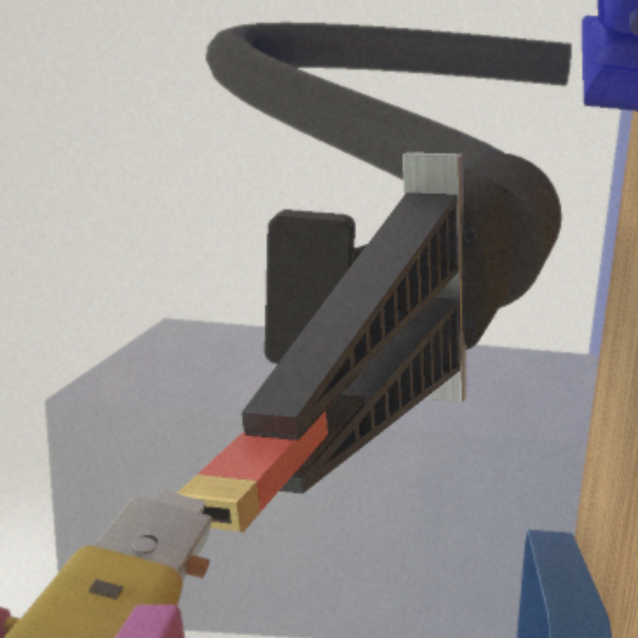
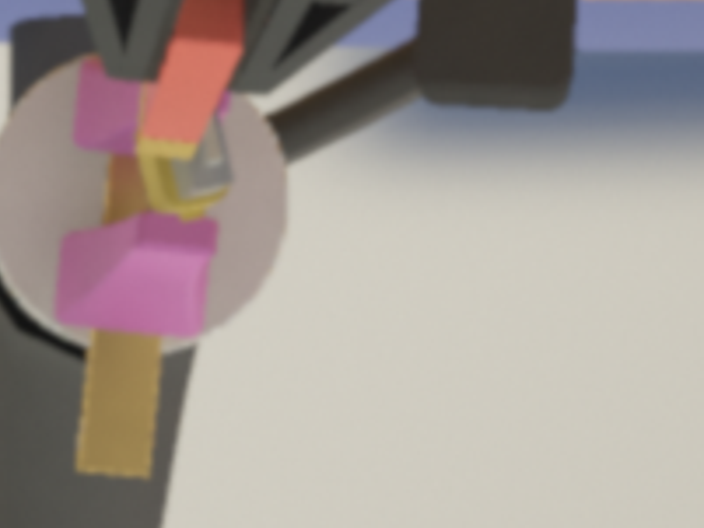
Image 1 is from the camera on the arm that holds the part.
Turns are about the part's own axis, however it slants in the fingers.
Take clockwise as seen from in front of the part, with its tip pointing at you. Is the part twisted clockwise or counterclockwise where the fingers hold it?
Counterclockwise

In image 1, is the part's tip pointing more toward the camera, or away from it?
Away
